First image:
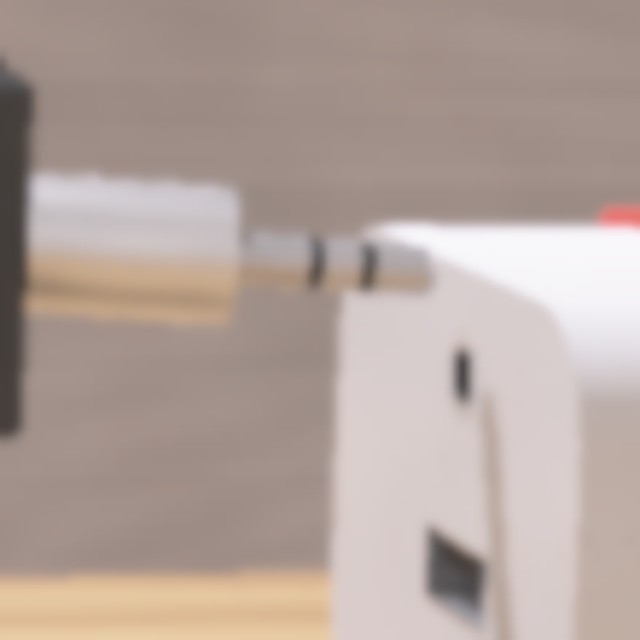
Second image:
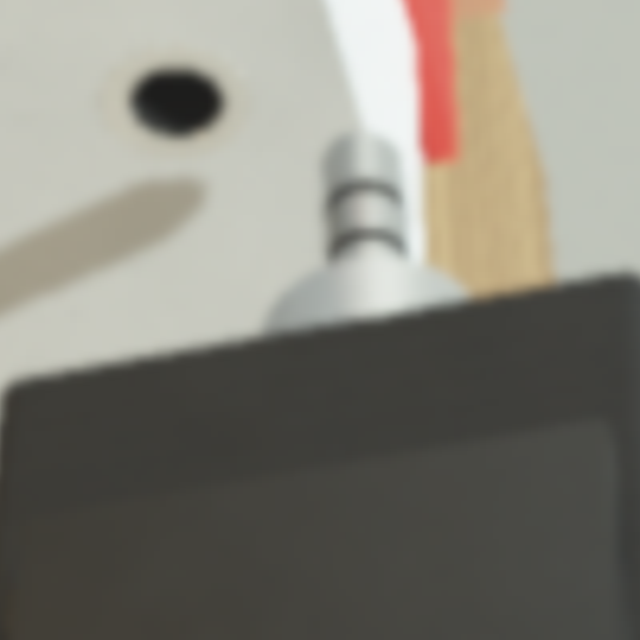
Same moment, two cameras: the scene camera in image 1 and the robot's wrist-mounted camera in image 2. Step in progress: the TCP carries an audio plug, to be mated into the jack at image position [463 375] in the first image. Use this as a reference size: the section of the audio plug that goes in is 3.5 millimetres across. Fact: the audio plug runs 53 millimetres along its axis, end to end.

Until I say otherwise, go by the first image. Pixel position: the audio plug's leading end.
[433, 271]
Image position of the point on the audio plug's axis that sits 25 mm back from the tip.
[66, 245]
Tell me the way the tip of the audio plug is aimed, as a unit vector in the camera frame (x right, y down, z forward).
[1.00, 0.07, -0.03]
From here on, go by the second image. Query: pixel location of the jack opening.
[176, 101]
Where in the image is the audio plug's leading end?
[361, 158]
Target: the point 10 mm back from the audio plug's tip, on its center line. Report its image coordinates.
[370, 294]
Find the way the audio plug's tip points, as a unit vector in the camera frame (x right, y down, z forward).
[-0.04, -0.61, 0.79]
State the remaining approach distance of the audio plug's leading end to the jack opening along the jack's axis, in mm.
3.1 mm
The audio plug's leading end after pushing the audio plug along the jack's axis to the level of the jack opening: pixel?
[360, 110]
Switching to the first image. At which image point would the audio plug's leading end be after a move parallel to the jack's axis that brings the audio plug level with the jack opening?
[478, 272]
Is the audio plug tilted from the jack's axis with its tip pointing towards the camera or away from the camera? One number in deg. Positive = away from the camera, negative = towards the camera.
-7
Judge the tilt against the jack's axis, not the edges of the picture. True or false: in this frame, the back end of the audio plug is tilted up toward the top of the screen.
True
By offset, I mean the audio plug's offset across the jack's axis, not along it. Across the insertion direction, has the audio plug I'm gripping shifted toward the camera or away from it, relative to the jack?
It has shifted toward the camera.
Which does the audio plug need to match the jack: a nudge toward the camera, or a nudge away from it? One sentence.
It needs a nudge away from the camera.
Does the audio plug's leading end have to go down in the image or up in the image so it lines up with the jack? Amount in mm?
down, 7.0 mm
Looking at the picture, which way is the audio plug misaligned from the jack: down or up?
Up
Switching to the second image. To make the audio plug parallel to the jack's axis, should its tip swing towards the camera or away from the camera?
towards
